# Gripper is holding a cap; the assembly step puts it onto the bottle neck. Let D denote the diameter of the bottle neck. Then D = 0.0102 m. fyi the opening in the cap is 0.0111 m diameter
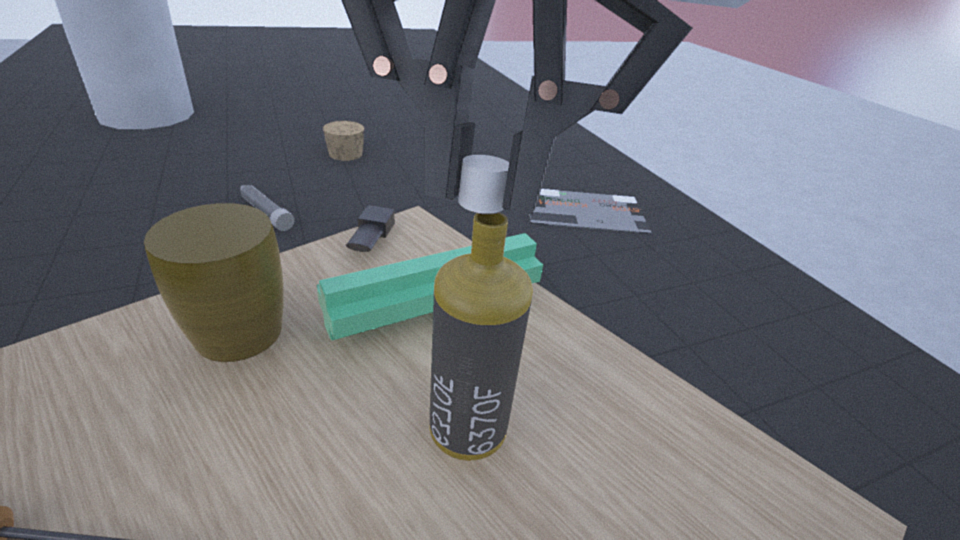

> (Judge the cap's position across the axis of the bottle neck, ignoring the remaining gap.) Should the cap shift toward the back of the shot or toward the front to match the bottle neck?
Toward the front

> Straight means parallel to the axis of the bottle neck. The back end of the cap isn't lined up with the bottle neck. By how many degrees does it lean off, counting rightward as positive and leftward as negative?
+2°

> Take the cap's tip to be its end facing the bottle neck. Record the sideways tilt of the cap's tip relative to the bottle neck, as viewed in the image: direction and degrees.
Left, 2°

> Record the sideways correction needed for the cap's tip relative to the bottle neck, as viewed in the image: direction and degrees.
Right, 2°

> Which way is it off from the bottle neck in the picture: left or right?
Left

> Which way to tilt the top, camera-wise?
Toward the camera.

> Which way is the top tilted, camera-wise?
Away from the camera.
